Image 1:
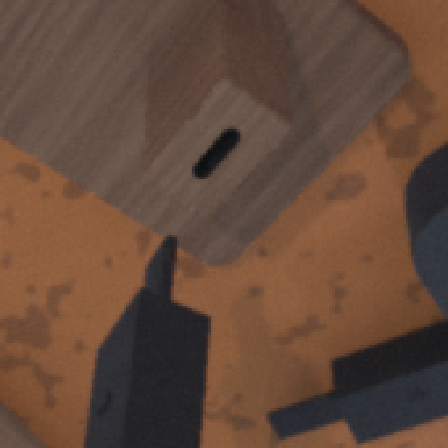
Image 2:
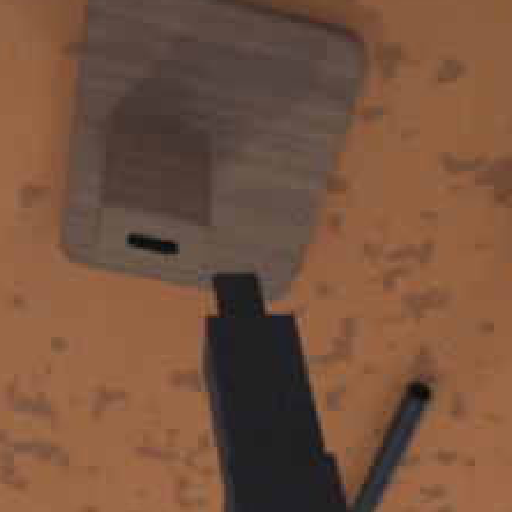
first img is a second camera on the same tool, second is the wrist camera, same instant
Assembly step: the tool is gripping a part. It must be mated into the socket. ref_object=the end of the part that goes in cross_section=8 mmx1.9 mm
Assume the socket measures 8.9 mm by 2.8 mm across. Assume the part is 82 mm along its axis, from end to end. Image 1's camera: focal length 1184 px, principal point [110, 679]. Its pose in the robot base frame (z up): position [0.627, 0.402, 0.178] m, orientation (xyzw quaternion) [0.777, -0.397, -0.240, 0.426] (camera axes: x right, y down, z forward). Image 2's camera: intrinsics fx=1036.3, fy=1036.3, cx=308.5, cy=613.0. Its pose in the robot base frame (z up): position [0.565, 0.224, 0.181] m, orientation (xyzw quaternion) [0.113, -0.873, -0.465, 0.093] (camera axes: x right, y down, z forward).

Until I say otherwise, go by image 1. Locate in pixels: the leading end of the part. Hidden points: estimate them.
[161, 253]

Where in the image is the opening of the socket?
[216, 154]

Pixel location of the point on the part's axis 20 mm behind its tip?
[149, 362]

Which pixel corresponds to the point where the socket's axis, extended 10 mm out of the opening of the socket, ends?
[217, 201]

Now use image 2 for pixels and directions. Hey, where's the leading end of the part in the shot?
[235, 277]

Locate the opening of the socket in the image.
[153, 244]

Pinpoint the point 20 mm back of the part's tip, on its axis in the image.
[251, 361]

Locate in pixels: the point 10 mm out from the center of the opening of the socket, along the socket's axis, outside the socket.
[151, 283]

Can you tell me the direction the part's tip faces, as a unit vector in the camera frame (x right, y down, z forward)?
[-0.17, -0.84, 0.52]

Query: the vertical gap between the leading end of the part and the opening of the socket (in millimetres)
6 mm

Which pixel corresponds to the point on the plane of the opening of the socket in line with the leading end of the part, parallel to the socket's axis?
[234, 255]

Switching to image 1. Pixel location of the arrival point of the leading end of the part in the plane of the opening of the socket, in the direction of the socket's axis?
[161, 227]

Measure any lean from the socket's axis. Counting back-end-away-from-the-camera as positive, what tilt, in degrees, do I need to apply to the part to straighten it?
-5.4 degrees

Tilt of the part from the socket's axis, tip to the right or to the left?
Right

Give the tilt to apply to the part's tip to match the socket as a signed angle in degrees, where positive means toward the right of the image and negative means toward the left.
-4.1°

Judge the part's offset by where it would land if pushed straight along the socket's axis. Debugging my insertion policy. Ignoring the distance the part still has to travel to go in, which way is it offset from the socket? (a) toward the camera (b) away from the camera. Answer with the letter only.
b

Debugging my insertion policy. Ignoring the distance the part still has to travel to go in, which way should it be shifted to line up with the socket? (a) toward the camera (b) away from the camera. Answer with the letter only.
a

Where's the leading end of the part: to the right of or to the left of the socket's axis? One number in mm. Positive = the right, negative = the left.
-8

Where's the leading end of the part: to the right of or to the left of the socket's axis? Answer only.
Left

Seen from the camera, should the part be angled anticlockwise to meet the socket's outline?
No

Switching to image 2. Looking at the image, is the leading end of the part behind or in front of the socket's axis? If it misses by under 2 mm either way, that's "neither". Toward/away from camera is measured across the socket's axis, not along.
neither

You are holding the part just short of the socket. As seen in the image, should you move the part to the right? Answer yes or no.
No

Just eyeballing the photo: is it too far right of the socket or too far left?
It's too far right.
